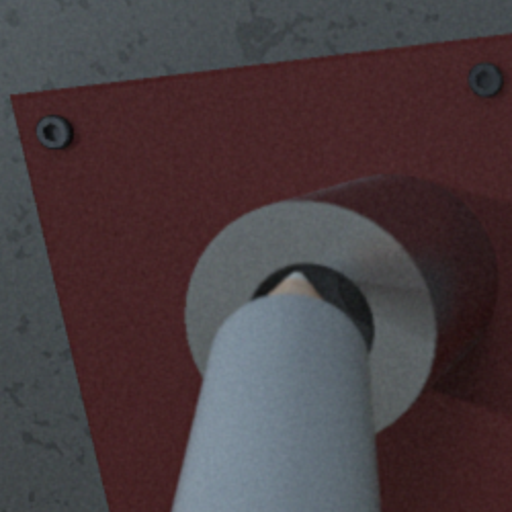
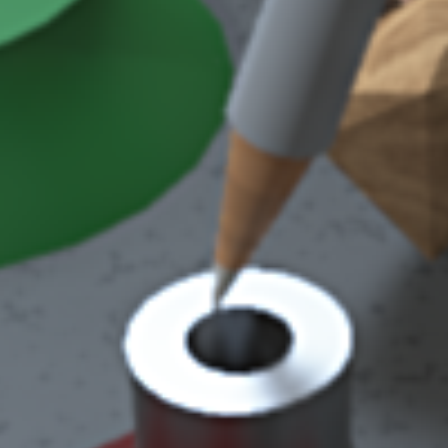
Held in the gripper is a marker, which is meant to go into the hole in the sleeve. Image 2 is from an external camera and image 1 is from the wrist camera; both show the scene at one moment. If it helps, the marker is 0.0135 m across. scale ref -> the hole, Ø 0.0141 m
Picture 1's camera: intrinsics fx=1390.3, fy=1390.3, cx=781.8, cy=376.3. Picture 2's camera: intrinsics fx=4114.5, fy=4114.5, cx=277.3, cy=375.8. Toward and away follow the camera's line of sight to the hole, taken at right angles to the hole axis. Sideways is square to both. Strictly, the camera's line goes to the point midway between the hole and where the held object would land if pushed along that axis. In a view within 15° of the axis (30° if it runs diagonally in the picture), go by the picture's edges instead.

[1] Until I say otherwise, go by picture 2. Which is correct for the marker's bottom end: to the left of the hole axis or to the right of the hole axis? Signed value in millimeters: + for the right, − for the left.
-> -3
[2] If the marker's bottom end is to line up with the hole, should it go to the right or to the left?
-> Right
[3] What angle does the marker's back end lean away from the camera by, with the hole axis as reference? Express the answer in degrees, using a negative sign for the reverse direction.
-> 1
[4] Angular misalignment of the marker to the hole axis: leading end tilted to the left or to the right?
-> Left
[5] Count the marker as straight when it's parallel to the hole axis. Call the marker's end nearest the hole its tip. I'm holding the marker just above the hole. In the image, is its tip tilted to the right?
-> No
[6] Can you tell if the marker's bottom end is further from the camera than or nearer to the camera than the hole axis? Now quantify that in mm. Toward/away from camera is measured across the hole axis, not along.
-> Further, 5 mm
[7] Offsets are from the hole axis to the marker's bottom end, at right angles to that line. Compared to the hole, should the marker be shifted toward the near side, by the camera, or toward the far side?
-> Toward the near side, 5 mm.
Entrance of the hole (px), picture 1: (310, 326)
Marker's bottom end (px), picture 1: (297, 278)
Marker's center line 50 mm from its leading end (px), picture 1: (283, 457)
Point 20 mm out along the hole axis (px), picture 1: (242, 365)
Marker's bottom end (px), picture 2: (214, 305)
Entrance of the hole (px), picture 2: (239, 340)
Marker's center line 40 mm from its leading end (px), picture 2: (307, 50)
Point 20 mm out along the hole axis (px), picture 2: (232, 212)
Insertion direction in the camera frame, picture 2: [0.03, 0.77, 0.64]
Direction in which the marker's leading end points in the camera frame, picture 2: [-0.29, 0.75, 0.59]
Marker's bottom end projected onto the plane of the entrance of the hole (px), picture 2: (215, 316)
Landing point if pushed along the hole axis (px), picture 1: (302, 275)
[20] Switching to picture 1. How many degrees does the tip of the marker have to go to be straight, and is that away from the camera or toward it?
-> 12°, toward the camera
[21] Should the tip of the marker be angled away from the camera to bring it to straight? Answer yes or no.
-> no
